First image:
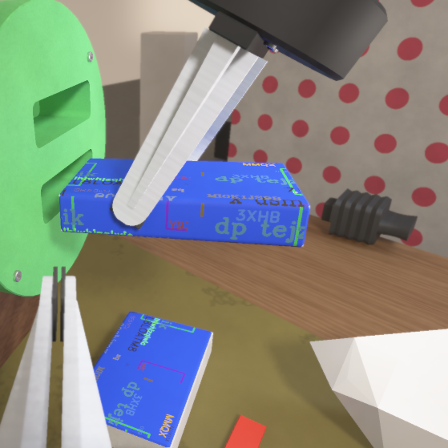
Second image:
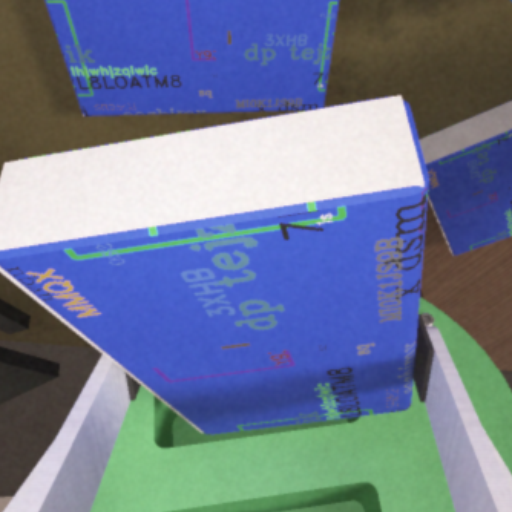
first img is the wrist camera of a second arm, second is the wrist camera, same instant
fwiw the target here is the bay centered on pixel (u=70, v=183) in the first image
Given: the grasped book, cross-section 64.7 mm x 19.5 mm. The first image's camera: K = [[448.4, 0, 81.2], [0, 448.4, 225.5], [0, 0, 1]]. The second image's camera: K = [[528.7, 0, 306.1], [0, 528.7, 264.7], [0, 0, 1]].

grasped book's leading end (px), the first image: [76, 191]
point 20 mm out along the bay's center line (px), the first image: [104, 187]
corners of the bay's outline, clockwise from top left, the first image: [40, 186], [92, 147], [93, 180], [43, 226]
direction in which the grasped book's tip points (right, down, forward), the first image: [-0.97, -0.06, 0.23]
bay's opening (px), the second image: [257, 402]
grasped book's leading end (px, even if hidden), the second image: [303, 392]
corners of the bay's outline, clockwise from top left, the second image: [154, 384], [350, 359], [363, 421], [153, 450]
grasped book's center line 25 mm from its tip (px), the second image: [289, 363]
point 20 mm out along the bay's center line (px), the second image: [254, 380]
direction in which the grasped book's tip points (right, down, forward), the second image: [0.14, 0.52, 0.84]
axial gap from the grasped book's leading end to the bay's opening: 11 mm
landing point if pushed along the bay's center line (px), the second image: [302, 403]
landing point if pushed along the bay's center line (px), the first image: [58, 189]

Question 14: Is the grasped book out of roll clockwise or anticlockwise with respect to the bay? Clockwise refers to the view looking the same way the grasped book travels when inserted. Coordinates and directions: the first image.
clockwise

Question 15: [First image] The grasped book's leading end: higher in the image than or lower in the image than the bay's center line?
lower

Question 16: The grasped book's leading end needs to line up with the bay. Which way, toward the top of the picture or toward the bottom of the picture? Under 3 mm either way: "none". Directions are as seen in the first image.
up

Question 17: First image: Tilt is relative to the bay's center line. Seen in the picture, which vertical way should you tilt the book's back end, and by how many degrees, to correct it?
Down, 4.0°

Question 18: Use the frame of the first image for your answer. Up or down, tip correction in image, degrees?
Up 4.0°

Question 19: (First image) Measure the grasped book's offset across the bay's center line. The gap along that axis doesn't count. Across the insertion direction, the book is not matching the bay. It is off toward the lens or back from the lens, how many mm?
Toward the lens, 14 mm.

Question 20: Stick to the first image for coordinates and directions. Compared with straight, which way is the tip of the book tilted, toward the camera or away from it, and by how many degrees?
Toward the camera, 9.4°

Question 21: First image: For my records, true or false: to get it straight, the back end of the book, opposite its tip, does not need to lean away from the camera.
True

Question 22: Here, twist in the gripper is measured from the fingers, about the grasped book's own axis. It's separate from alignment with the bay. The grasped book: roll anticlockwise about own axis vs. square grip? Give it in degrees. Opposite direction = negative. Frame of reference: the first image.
4.5
